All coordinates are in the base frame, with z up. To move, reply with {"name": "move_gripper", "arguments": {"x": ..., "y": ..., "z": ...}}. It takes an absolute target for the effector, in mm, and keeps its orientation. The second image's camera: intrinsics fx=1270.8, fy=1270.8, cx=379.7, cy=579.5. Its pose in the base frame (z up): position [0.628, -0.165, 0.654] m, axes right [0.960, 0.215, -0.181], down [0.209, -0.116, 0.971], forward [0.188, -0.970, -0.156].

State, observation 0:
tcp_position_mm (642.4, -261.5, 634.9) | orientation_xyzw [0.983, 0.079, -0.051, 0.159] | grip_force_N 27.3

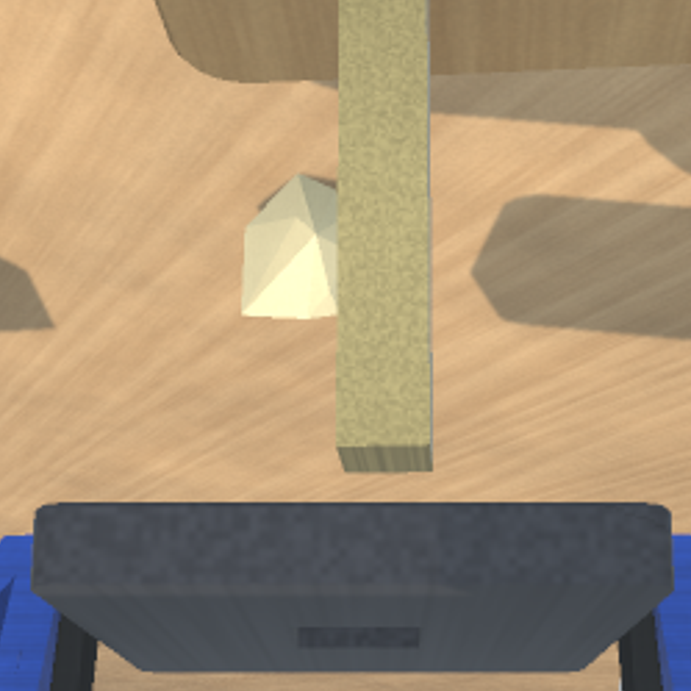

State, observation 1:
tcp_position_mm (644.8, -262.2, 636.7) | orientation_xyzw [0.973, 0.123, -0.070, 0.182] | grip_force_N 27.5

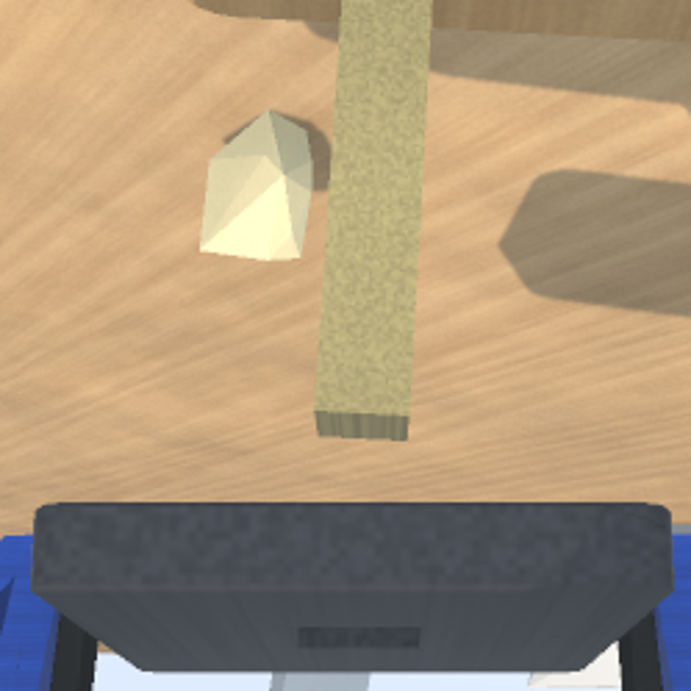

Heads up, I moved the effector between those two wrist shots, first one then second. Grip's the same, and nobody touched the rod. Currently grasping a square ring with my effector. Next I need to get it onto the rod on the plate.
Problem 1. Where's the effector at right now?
(644.8, -262.2, 636.7)
